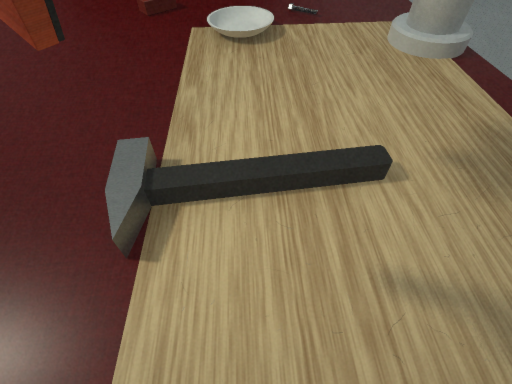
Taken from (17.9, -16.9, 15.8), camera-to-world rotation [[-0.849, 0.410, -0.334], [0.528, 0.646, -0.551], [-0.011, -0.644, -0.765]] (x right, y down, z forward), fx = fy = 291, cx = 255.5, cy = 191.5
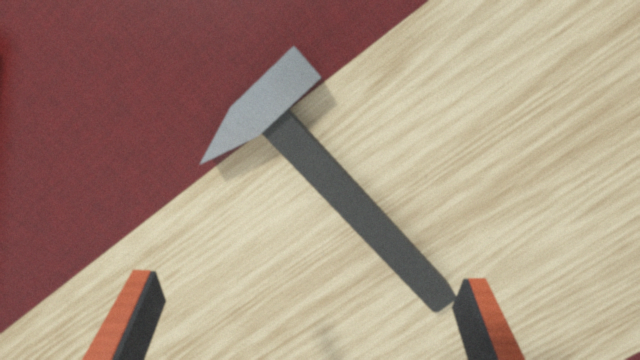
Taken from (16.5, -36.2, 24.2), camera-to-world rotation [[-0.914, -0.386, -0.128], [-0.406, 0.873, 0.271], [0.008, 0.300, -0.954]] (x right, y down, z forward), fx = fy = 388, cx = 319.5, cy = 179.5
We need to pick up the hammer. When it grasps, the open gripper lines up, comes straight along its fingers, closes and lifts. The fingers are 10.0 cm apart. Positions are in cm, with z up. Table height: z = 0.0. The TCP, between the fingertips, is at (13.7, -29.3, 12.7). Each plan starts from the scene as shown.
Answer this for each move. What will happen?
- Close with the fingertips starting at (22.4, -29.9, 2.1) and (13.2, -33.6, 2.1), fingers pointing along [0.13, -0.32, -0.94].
It slips out of the fingers as they lift.
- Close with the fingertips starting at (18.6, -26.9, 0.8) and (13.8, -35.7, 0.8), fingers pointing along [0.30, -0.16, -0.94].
It's held firmly, and lifts cleanly.
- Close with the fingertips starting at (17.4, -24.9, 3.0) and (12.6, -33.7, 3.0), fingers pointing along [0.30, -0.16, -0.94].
The fingers miss it, and close on air.
